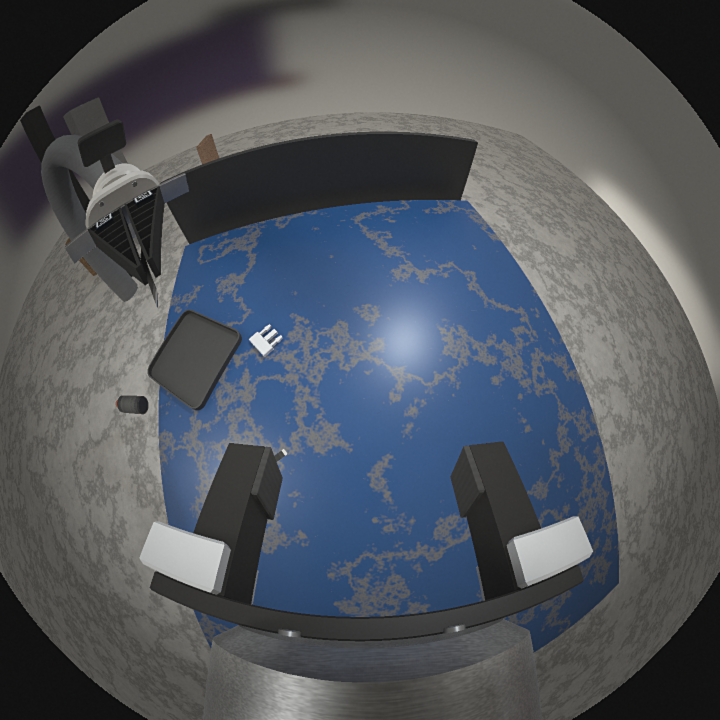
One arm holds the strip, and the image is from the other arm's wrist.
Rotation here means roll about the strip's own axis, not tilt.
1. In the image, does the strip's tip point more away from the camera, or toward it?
toward

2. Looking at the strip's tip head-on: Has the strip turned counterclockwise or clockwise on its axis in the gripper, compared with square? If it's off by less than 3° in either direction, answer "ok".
clockwise
